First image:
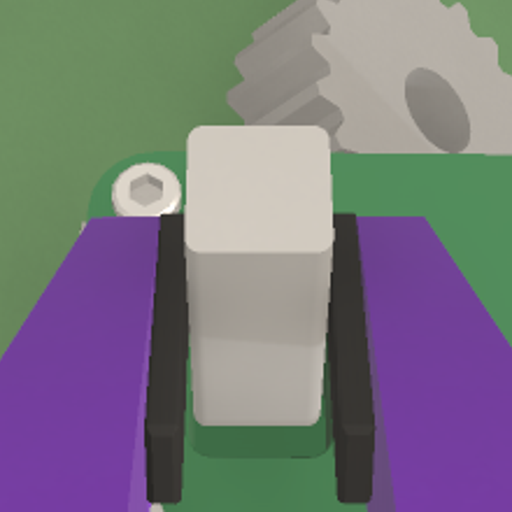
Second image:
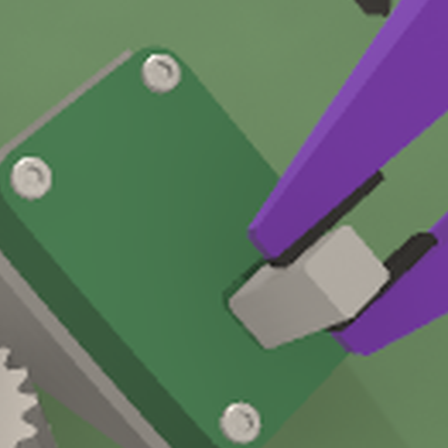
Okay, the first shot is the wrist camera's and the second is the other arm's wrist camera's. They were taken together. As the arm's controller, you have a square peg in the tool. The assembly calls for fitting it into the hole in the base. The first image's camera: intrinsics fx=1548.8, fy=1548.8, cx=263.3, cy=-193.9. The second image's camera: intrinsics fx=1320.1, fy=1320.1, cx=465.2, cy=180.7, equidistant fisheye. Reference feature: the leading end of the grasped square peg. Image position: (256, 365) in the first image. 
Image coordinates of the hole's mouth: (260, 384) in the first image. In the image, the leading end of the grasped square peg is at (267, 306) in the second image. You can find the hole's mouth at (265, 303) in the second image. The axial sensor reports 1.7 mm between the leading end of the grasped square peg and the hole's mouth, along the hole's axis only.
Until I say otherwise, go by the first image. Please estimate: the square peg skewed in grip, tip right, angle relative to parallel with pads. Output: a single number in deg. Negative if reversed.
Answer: 0

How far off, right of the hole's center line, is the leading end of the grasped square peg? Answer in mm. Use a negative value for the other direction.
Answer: -0.4

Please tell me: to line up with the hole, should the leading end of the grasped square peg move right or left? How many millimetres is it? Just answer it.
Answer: Right, 0.4 mm

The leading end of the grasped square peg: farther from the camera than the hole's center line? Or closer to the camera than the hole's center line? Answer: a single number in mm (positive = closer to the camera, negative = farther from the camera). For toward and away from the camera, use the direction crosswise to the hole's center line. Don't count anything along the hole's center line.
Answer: -0.9
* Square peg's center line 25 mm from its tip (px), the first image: (258, 209)
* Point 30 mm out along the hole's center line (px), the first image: (263, 196)
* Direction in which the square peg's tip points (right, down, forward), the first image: [-0.01, 0.72, 0.70]
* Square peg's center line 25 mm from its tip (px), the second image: (337, 275)
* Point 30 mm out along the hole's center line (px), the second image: (350, 265)
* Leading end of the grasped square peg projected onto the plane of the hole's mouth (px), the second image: (263, 308)
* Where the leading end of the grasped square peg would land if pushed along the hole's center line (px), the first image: (256, 374)
